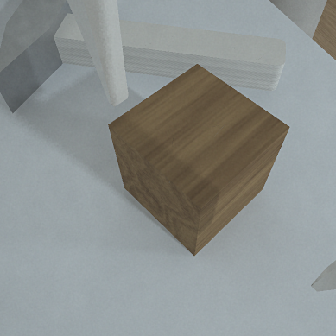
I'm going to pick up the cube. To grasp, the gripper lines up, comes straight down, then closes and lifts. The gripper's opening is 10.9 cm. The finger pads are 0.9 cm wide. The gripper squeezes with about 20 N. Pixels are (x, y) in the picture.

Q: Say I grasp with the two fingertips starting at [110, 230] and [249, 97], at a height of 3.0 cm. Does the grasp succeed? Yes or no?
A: Yes
